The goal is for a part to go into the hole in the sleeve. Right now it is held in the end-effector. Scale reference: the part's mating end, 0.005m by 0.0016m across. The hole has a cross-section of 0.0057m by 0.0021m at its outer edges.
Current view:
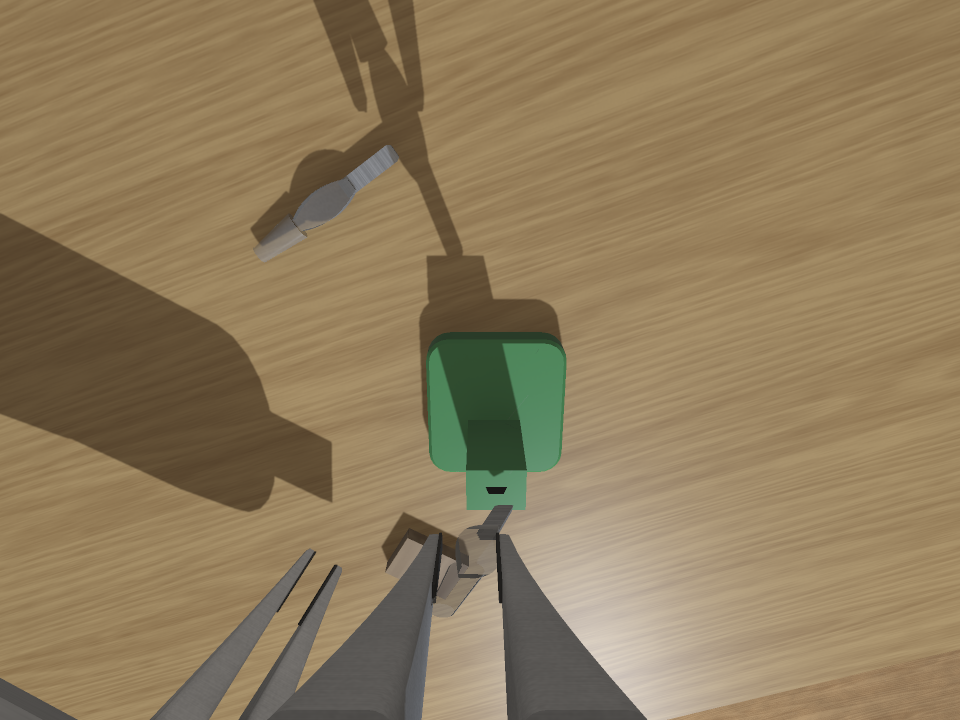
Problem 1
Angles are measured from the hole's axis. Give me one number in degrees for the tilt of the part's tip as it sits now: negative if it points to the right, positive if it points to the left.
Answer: -15°

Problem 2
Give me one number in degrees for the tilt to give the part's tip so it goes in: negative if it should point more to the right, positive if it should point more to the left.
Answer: +15°

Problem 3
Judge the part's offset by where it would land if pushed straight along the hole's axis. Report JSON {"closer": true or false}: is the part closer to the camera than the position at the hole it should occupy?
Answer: {"closer": false}

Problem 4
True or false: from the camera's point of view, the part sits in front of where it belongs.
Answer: False

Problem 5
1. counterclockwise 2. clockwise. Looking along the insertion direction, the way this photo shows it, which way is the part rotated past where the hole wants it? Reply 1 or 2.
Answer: 1

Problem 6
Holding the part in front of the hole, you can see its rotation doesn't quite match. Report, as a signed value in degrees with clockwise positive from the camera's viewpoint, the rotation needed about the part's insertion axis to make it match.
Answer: +9 degrees

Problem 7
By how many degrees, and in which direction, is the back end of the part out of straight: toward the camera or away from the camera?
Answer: 14°, toward the camera

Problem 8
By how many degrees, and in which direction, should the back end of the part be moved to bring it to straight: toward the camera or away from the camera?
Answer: 14°, away from the camera

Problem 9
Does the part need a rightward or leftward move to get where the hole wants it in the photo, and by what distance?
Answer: Leftward, 2.1 mm

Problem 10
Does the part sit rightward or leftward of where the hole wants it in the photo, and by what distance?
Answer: Rightward, 2.1 mm
